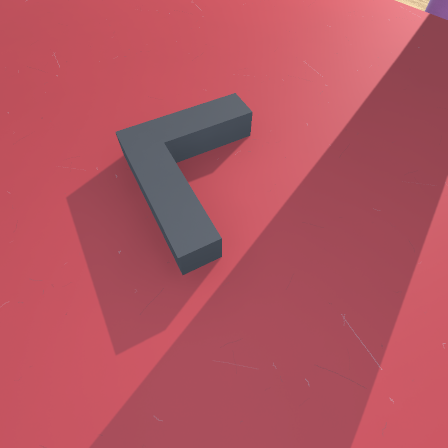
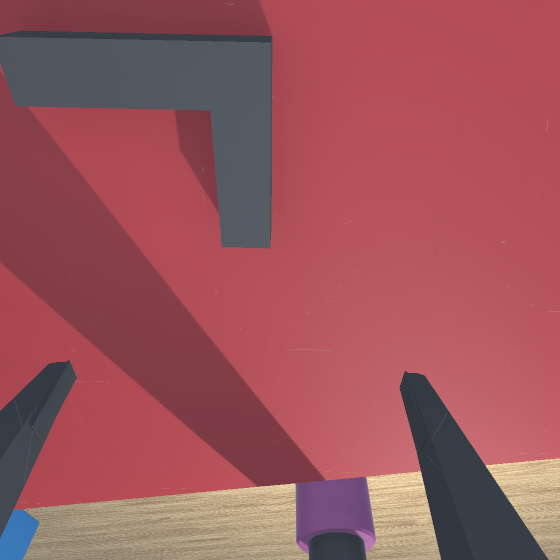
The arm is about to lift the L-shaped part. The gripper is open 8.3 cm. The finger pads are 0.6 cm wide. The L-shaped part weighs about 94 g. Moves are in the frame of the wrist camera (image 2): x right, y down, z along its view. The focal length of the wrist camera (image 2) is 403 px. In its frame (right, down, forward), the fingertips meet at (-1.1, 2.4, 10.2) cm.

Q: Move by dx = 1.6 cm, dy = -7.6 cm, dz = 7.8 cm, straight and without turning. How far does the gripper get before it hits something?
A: All the way

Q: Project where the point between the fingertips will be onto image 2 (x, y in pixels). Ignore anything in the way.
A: (291, 164)

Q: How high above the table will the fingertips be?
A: 3.0 cm

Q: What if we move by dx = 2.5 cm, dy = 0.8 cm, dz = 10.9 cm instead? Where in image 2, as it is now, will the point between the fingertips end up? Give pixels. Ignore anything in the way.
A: (306, 339)

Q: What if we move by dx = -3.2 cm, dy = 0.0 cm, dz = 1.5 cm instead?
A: (132, 362)

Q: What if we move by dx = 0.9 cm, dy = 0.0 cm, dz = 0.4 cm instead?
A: (273, 370)

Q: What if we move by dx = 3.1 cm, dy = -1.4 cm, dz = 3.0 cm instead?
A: (343, 308)

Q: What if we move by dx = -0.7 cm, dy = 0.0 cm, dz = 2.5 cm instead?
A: (222, 355)

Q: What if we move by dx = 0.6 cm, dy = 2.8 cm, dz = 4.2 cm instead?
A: (267, 426)

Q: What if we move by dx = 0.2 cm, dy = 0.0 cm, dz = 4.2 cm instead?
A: (256, 346)

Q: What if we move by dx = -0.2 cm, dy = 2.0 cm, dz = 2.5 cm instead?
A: (238, 419)
